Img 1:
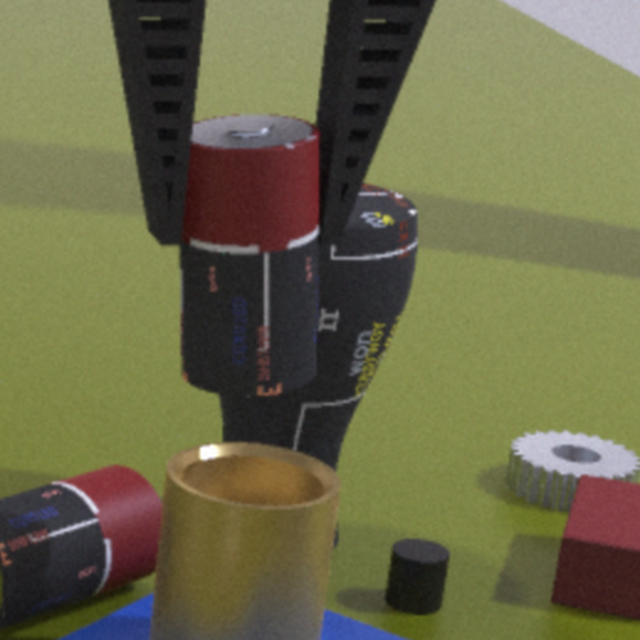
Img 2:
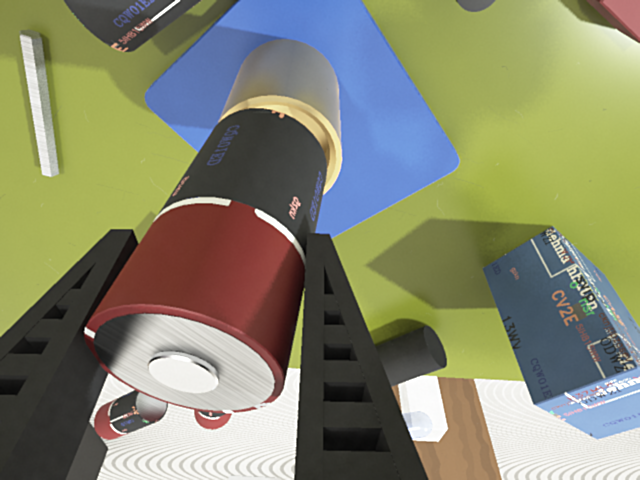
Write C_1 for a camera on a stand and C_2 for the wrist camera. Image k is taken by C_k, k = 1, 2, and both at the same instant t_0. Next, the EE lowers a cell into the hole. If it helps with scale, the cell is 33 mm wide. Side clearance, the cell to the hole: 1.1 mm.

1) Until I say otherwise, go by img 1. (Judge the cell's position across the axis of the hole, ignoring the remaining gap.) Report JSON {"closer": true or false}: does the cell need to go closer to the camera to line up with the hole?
{"closer": true}

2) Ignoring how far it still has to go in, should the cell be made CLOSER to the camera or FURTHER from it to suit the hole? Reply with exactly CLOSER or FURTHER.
CLOSER

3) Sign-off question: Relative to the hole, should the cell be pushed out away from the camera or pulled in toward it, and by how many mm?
In toward the camera, 11.1 mm

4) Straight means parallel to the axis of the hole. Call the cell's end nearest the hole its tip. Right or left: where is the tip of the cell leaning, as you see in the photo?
right

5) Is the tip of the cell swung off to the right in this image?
Yes.

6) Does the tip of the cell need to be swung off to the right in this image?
No.

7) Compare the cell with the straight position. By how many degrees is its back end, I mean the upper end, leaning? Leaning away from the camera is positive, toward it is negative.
-2°

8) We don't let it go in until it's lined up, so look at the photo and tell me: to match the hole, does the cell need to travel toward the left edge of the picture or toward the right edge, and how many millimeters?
Toward the right edge, 4.1 mm

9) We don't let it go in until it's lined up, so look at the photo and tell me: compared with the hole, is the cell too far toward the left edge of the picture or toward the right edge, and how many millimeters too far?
Toward the left edge, 4.1 mm

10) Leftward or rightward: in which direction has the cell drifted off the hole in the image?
Leftward
